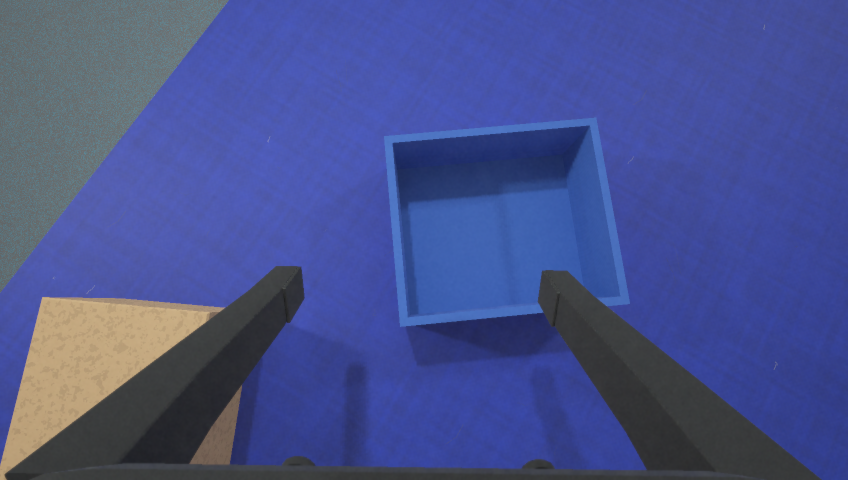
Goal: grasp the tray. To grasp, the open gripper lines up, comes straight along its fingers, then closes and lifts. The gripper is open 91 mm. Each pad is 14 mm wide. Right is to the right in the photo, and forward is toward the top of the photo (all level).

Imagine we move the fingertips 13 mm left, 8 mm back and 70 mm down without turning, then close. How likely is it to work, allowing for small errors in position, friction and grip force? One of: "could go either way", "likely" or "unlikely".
unlikely
